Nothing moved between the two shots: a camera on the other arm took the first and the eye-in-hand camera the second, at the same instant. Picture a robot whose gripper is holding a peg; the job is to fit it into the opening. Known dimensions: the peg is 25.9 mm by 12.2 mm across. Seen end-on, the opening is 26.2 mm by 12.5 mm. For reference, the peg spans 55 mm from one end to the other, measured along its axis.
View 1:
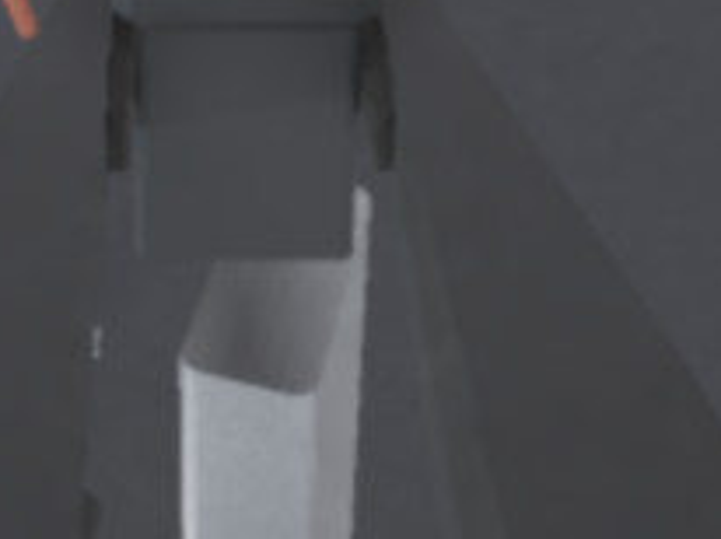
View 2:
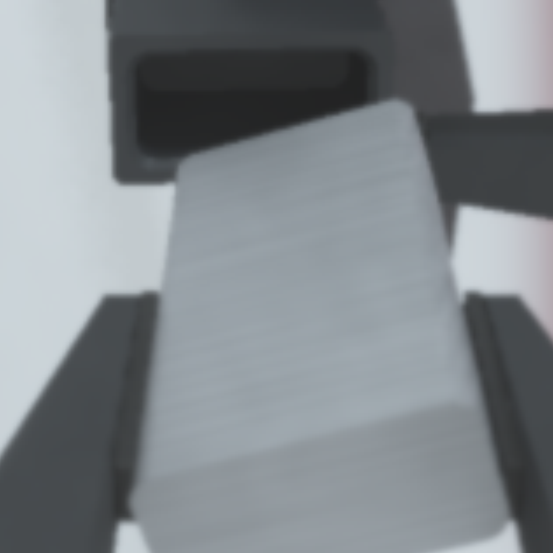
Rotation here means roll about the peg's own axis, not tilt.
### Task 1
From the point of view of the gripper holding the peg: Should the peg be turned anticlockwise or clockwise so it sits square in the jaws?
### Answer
clockwise
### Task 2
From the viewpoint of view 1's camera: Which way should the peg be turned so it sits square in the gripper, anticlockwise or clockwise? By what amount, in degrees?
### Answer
anticlockwise, 17°
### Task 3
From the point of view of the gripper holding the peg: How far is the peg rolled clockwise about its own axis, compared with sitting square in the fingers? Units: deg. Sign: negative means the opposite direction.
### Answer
-17
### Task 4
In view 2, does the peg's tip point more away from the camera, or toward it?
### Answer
away
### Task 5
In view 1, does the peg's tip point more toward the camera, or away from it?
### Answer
toward
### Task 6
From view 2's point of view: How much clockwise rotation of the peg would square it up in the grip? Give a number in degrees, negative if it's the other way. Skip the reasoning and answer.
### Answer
17
